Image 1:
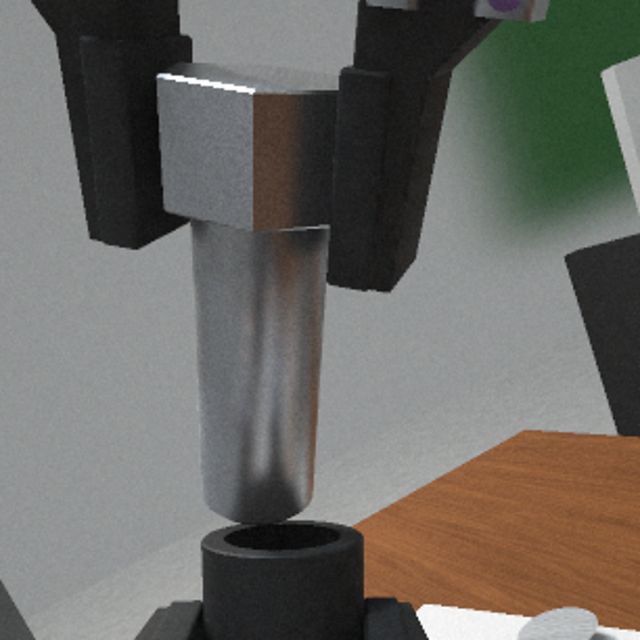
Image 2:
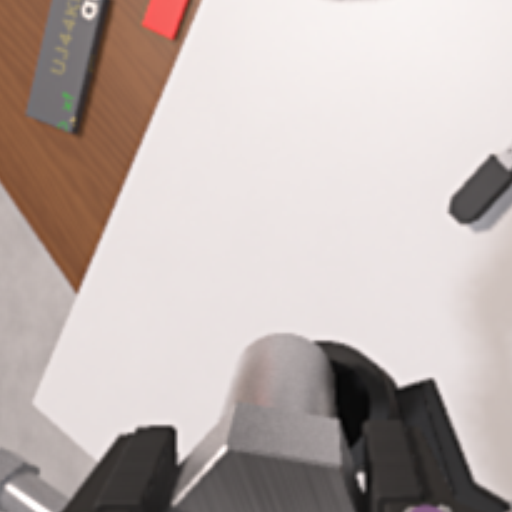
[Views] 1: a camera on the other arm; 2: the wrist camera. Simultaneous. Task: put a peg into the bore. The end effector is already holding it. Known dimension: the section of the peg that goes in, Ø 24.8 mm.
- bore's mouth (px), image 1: (283,536)
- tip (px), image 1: (257,497)
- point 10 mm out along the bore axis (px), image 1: (282,490)
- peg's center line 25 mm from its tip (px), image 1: (258,398)
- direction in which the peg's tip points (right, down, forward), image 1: [-0.08, 0.82, 0.56]
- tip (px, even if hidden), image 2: (283,378)
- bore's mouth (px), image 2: (321,408)
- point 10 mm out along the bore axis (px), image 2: (313,406)
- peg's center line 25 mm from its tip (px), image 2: (279,414)
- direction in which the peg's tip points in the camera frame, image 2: [-0.06, -0.19, 0.98]
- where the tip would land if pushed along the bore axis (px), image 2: (289,381)
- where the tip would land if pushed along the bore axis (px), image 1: (258,527)
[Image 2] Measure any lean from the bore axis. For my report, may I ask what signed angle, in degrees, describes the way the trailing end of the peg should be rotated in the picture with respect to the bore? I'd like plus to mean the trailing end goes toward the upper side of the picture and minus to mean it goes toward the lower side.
+23°
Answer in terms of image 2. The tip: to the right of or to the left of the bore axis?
left
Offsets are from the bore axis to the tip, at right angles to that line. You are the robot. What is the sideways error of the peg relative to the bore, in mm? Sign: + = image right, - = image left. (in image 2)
-8.4 mm
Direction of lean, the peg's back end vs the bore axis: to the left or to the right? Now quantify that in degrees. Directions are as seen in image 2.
right, 11°
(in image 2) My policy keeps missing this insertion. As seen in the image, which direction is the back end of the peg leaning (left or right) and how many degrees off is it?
Right, 11 degrees
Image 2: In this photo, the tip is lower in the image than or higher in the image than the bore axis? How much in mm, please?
higher, 6.9 mm
